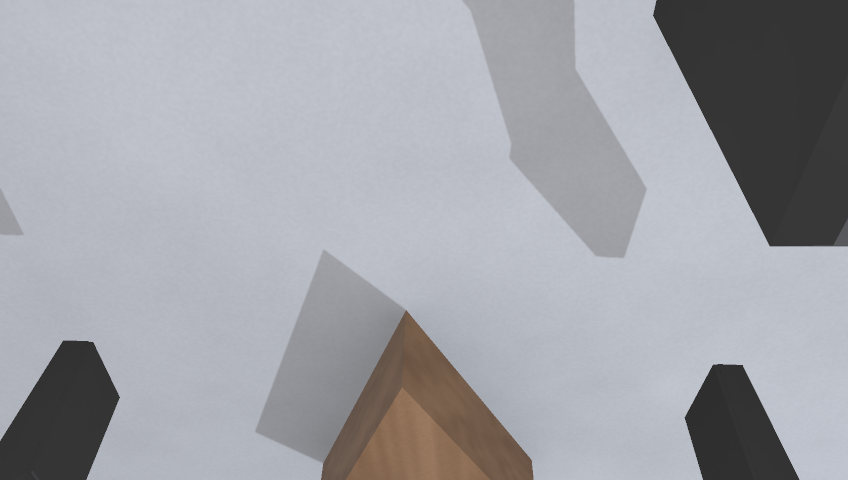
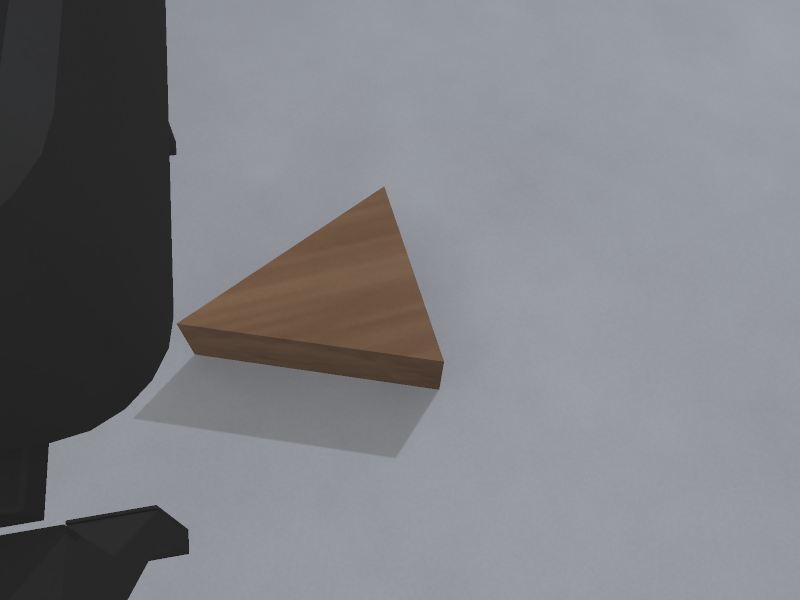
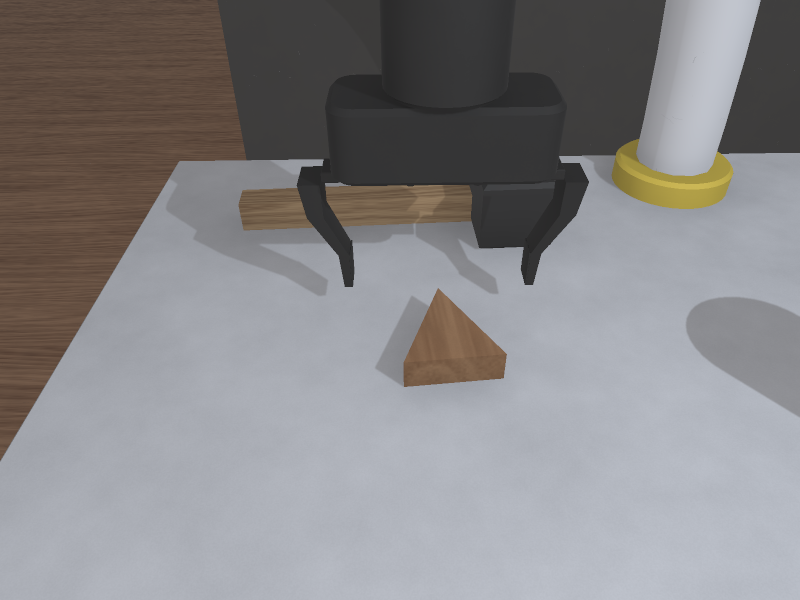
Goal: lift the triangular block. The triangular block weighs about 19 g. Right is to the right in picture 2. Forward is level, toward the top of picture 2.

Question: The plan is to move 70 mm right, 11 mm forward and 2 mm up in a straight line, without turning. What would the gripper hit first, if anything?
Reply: Nothing
